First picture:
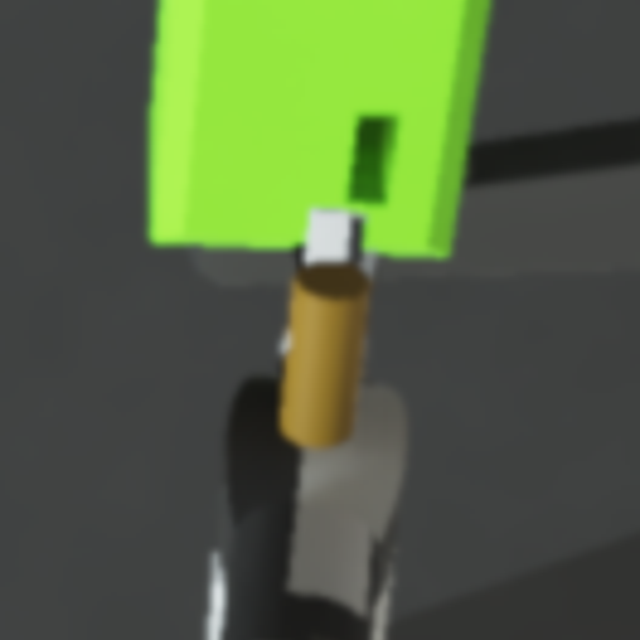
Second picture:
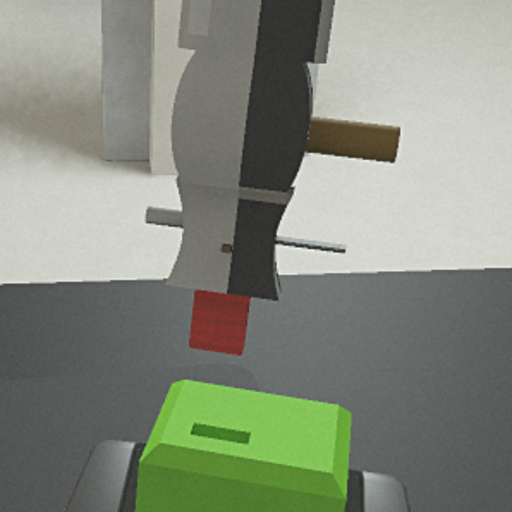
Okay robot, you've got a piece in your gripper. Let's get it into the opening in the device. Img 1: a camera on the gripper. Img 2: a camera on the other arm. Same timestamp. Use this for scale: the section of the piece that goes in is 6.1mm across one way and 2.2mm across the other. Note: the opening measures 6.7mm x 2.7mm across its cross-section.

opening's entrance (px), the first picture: (372, 160)
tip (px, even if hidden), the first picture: (333, 265)
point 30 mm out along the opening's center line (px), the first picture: (407, 456)
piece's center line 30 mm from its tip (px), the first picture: (301, 586)
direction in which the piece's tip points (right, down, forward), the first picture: [0.14, -0.61, 0.78]
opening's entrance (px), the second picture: (220, 433)
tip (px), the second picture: (216, 348)
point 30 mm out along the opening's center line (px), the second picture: (249, 182)
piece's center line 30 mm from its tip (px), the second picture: (248, 81)
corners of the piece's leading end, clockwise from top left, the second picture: (191, 341), (243, 349), (242, 356), (188, 348)
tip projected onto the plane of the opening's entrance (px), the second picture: (208, 419)
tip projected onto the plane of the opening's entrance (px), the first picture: (326, 182)
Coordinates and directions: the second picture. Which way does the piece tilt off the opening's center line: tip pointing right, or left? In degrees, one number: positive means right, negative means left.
-1
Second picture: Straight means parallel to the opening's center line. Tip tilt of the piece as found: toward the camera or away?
As found, the tip is tilted 6° toward the camera.
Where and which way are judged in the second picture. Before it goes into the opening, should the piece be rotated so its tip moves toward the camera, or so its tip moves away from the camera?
It should be rotated so its tip moves away from the camera.
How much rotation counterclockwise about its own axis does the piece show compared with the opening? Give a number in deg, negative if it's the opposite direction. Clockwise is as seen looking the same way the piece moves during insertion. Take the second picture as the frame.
1
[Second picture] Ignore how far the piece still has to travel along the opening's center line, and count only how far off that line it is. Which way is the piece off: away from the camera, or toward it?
away
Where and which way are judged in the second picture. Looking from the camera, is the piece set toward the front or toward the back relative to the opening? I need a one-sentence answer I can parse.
It is set toward the back.
